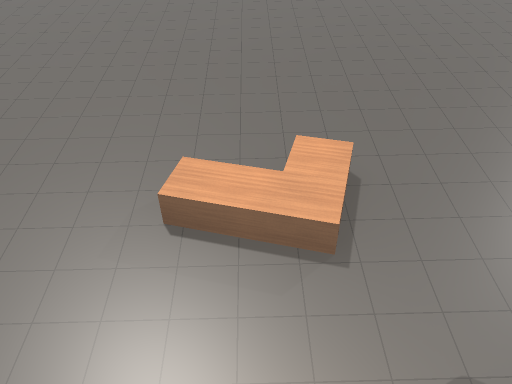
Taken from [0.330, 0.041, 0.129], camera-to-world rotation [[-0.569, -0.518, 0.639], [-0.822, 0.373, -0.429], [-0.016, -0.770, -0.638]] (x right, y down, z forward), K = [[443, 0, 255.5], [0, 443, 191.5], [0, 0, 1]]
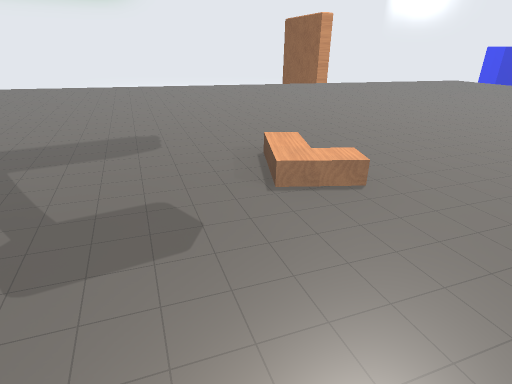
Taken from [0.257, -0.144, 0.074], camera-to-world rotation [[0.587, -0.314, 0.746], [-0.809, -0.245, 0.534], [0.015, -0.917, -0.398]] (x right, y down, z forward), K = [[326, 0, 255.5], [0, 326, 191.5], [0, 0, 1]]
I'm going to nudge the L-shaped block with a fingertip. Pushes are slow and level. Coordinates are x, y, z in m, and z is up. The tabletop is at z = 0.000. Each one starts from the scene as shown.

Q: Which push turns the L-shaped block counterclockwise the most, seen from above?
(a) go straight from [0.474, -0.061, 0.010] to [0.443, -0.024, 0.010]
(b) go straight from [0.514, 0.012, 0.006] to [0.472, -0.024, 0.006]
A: (a)

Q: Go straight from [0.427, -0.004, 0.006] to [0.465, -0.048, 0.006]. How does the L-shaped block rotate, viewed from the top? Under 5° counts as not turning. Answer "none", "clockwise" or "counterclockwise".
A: clockwise

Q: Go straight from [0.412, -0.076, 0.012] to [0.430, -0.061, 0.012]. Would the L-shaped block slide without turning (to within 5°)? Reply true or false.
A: true

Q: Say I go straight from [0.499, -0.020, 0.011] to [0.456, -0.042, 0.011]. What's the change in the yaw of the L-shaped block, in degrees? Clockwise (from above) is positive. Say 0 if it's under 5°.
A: -18

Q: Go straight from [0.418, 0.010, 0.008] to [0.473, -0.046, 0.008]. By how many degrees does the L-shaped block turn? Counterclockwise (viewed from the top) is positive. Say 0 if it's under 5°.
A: -52

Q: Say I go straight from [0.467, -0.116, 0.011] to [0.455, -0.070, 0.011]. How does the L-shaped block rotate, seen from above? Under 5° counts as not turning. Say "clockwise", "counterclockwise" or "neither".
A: neither
